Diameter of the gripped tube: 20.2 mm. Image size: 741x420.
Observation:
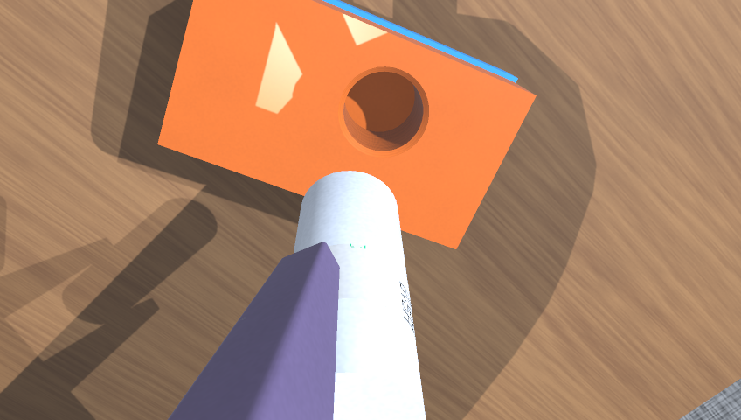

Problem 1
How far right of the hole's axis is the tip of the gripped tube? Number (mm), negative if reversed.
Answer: -10.3
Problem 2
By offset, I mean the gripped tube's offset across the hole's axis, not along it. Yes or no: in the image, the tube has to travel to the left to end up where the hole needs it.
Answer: No
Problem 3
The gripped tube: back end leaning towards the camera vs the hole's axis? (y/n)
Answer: no
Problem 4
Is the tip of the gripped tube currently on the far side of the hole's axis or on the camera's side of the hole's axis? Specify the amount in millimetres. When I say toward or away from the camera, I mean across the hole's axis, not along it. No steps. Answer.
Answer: far side, 10.2 mm
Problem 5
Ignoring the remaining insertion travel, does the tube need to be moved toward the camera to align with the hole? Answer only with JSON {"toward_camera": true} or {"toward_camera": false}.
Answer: {"toward_camera": true}
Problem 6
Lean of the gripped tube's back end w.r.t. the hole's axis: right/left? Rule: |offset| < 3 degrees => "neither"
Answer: neither
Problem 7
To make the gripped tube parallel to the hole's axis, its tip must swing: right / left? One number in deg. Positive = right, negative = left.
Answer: -1
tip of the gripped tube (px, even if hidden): [349, 210]
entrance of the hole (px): [383, 113]
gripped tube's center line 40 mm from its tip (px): [347, 361]
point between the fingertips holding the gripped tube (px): [350, 330]
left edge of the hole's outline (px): [343, 117]
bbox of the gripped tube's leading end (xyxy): [306, 172, 392, 245]
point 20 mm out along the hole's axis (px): [388, 132]
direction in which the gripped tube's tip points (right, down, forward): [-0.03, -0.54, 0.84]
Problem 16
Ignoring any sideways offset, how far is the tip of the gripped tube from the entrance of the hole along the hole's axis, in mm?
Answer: Can't tell exactly from nearly end-on: about 31 to 46 mm. A look from the side would help.
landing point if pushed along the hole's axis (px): [350, 153]
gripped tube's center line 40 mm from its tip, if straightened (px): [348, 326]
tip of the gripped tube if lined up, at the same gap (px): [395, 159]
